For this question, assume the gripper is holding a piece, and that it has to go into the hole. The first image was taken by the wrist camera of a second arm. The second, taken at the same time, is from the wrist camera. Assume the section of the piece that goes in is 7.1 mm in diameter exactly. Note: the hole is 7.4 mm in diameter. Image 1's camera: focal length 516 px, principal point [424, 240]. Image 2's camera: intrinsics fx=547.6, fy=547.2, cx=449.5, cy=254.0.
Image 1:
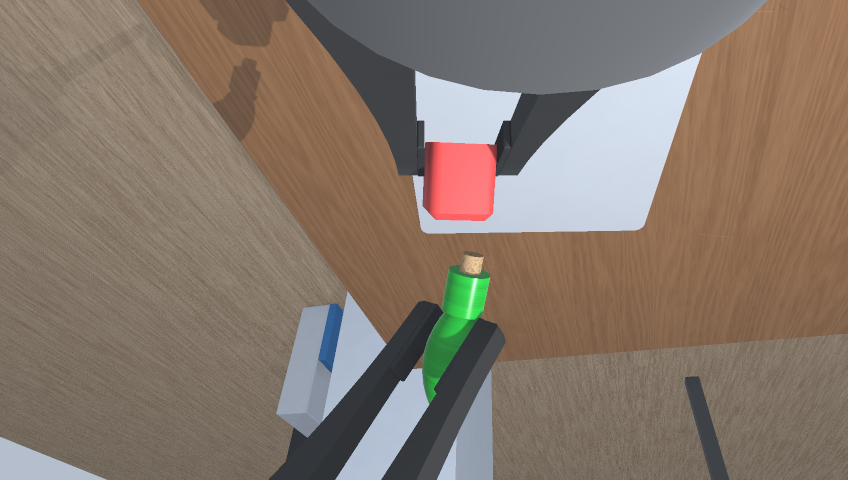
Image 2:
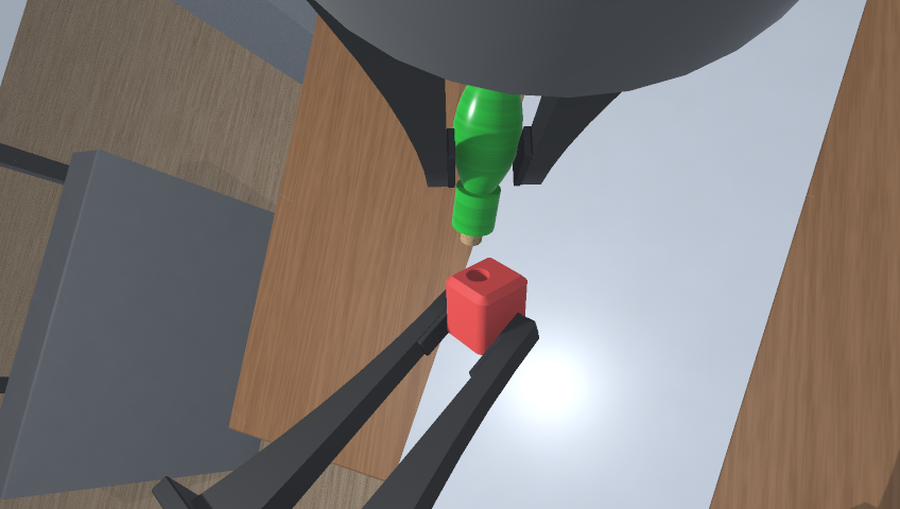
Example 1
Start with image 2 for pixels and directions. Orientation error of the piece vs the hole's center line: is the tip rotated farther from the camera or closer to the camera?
farther
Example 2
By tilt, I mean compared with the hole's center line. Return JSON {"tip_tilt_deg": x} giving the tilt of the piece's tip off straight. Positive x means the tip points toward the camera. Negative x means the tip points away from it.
{"tip_tilt_deg": -3}
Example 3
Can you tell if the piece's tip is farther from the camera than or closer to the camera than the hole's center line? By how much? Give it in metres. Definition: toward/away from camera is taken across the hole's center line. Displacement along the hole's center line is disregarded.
0.0028 m farther
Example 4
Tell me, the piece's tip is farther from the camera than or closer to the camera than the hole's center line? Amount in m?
0.0028 m farther
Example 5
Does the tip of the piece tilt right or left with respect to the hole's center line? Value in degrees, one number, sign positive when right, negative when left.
-7
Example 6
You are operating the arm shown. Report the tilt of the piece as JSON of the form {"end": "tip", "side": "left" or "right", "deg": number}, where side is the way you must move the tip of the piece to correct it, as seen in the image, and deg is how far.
{"end": "tip", "side": "right", "deg": 7}
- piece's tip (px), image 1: [473, 254]
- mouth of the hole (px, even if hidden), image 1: [464, 217]
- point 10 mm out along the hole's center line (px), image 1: [462, 248]
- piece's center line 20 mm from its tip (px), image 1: [461, 311]
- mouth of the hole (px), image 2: [477, 274]
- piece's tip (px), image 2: [470, 240]
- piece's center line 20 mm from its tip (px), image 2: [478, 186]
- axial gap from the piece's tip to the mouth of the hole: 0.0119 m
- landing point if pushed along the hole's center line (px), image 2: [470, 270]
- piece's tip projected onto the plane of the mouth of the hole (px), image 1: [475, 217]
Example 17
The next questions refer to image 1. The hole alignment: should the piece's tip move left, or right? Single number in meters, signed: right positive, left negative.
-0.0036
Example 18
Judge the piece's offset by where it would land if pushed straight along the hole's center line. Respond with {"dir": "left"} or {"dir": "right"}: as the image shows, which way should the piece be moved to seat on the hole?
{"dir": "left"}
